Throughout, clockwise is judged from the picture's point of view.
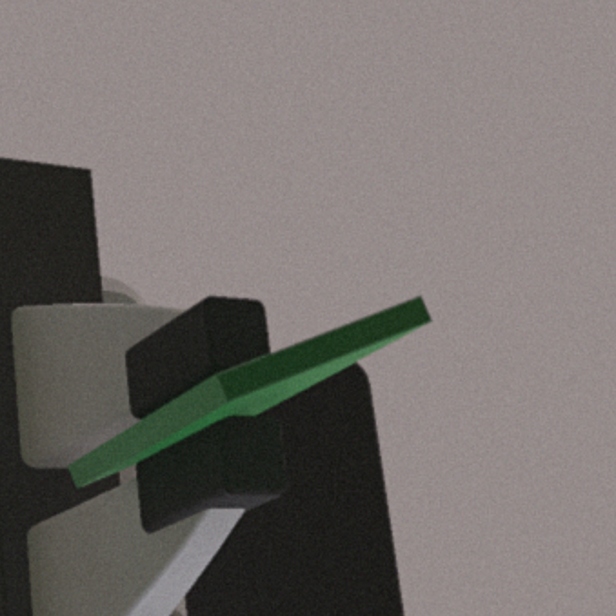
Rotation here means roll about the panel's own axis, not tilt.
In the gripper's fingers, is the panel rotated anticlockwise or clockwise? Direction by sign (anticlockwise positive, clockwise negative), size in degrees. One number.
20

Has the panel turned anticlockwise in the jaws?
yes
